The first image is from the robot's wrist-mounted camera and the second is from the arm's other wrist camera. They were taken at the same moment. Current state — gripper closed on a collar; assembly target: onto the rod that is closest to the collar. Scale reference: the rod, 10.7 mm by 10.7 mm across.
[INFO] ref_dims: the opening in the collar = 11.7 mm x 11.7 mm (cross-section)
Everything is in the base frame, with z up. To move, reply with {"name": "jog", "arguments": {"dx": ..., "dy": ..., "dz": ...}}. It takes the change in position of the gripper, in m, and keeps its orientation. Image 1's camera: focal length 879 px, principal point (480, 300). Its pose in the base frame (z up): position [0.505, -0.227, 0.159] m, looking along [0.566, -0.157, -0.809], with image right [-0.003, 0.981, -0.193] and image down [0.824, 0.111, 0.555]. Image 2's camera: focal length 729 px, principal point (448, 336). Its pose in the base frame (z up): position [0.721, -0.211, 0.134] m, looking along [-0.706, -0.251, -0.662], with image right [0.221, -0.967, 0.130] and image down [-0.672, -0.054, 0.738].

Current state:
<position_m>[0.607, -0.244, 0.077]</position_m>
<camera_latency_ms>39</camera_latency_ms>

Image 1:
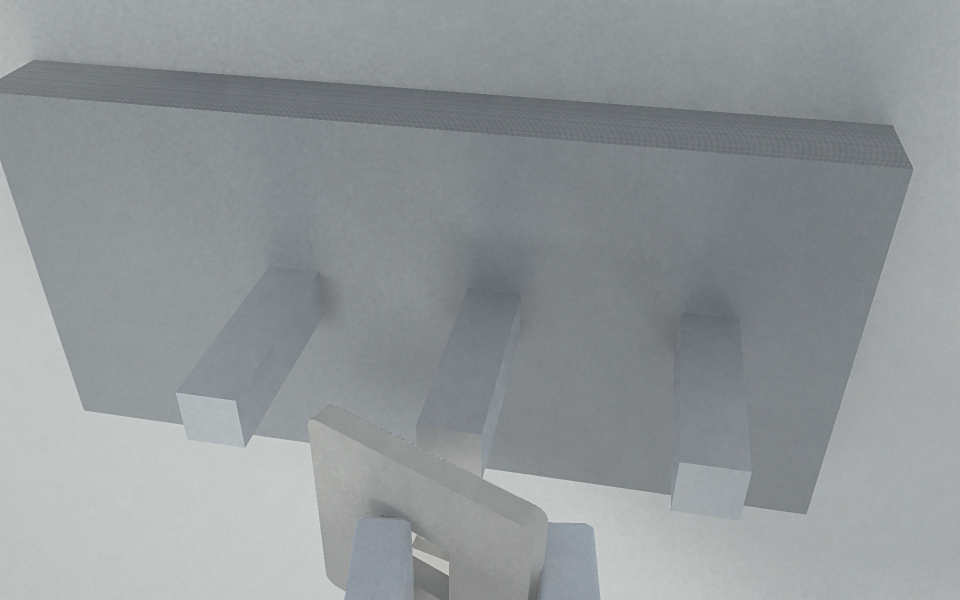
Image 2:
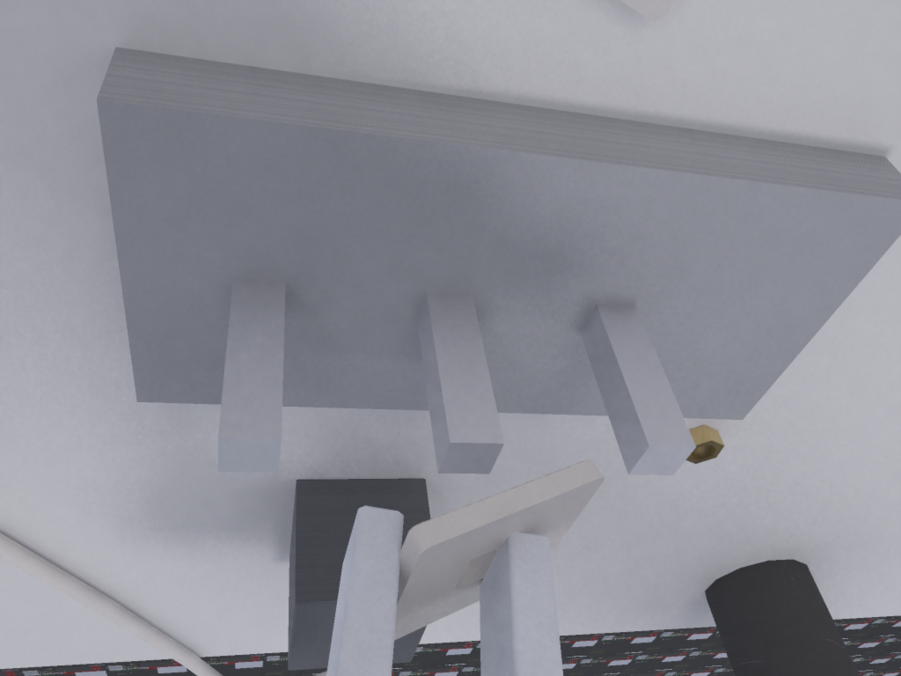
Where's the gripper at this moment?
[0.607, -0.244, 0.077]

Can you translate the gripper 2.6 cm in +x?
{"name": "jog", "arguments": {"dx": 0.026, "dy": 0.000, "dz": 0.000}}

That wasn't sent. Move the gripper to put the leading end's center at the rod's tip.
{"name": "jog", "arguments": {"dx": 0.000, "dy": -0.001, "dz": -0.018}}

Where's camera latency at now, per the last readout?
39 ms
